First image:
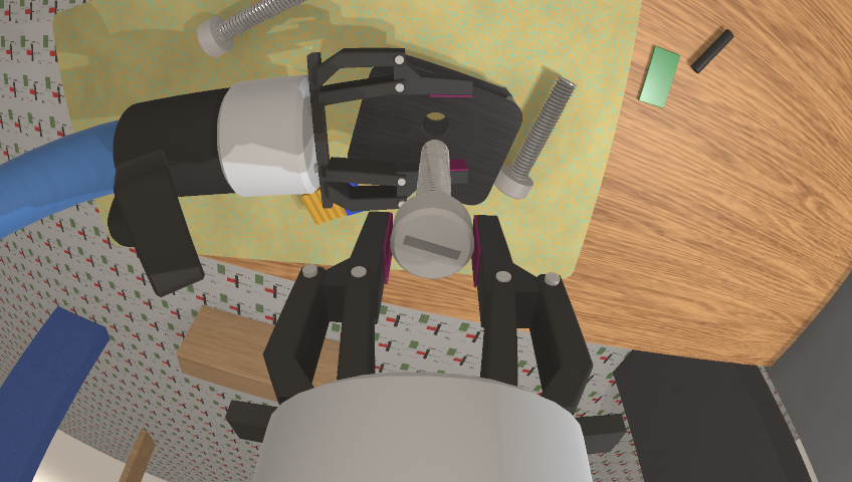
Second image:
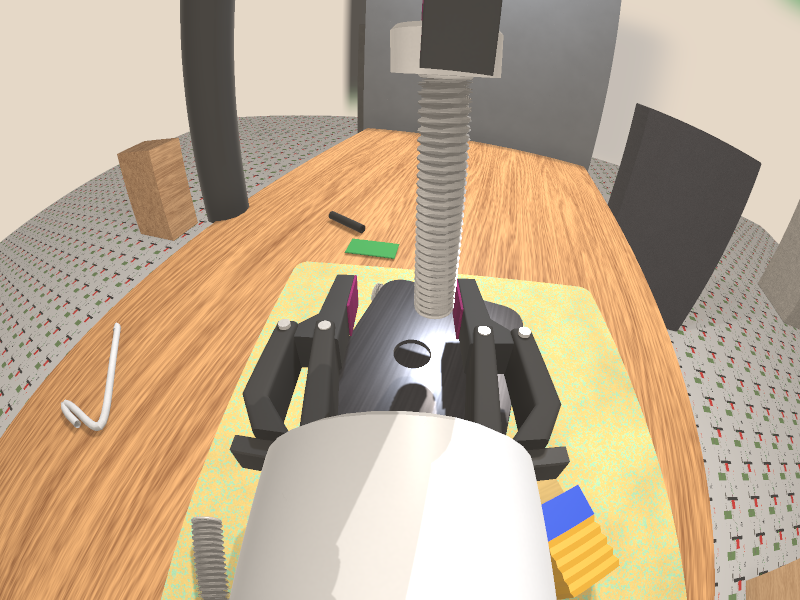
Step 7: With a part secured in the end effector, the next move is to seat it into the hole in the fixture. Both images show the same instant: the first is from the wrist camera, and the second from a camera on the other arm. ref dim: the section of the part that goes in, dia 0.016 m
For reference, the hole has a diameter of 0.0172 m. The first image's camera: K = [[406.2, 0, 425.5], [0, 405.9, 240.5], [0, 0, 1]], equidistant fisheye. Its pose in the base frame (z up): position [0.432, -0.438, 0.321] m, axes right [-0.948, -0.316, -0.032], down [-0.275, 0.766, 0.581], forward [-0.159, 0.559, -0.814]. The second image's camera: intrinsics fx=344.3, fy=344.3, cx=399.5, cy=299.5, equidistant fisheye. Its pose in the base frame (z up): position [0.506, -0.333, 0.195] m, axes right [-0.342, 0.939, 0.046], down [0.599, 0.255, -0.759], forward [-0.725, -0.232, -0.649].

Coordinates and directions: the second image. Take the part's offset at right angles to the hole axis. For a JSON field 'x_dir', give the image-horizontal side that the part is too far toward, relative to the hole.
right
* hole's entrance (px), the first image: [435, 125]
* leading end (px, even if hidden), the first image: [435, 152]
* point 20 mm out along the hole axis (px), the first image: [435, 136]
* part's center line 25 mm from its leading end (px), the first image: [434, 168]
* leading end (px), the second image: [433, 306]
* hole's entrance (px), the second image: [412, 353]
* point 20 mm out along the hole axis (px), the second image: [415, 321]
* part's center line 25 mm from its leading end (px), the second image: [437, 253]
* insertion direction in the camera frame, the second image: [-0.05, 0.76, 0.65]
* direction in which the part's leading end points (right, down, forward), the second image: [0.01, 0.76, 0.65]
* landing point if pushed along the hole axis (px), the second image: [426, 354]
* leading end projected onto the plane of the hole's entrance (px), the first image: [435, 134]
